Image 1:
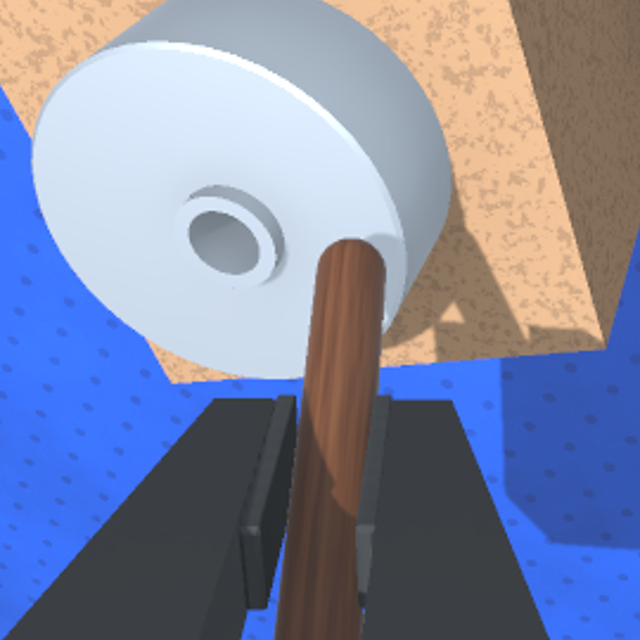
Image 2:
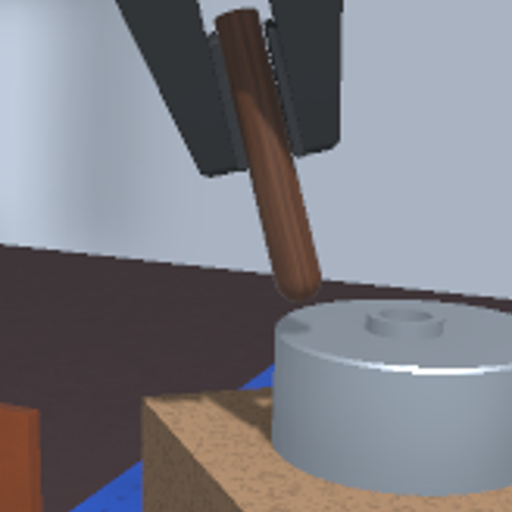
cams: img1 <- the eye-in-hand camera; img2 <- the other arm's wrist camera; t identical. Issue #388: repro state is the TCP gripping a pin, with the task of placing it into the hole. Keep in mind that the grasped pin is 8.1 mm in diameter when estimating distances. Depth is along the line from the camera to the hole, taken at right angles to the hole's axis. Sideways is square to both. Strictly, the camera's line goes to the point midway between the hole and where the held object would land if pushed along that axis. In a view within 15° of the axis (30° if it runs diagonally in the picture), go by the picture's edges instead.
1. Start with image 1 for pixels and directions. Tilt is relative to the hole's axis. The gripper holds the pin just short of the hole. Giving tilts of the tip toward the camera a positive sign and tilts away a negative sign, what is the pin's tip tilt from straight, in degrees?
+5°
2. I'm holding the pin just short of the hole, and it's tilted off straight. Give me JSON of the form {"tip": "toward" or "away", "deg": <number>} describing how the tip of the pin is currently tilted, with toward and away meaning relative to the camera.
{"tip": "toward", "deg": 5}
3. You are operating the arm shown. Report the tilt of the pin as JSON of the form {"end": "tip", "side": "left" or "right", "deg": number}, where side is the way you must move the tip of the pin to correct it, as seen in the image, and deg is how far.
{"end": "tip", "side": "right", "deg": 21}
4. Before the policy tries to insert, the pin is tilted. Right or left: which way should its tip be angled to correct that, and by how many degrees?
Right, 21 degrees
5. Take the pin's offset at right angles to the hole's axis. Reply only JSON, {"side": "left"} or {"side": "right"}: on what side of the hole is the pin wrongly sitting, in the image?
{"side": "right"}
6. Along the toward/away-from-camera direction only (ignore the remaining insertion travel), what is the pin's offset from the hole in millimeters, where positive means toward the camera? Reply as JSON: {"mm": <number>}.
{"mm": 14.8}
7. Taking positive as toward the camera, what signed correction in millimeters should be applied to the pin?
-14.8 mm
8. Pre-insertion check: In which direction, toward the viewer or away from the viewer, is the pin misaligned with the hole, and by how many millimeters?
Toward the viewer, 14.8 mm
